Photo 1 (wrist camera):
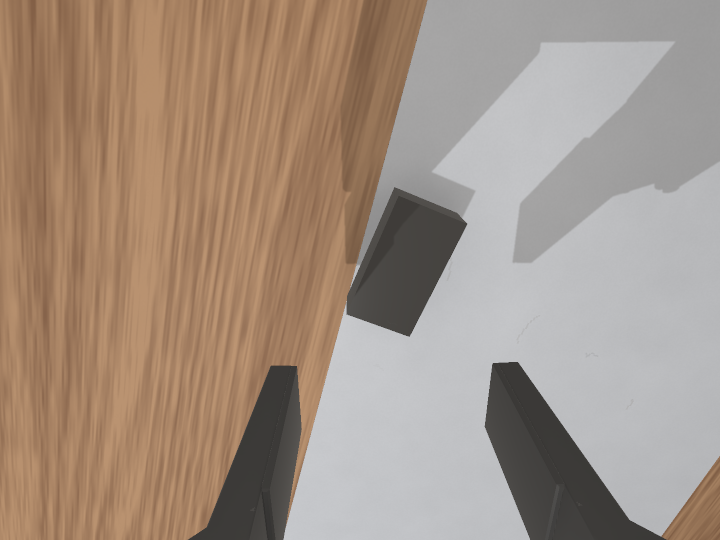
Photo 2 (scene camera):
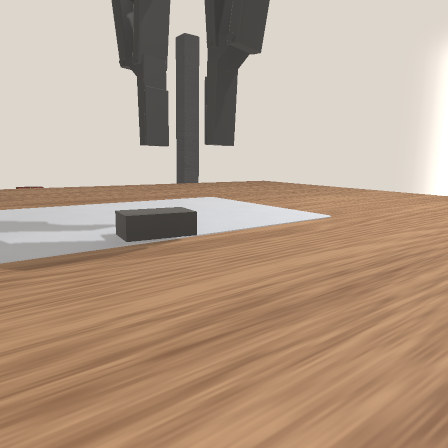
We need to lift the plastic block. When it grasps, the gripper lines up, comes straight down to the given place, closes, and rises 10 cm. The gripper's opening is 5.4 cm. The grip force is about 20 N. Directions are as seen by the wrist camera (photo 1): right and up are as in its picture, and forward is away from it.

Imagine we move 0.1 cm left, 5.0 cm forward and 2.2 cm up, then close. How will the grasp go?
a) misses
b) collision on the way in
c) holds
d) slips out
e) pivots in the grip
c
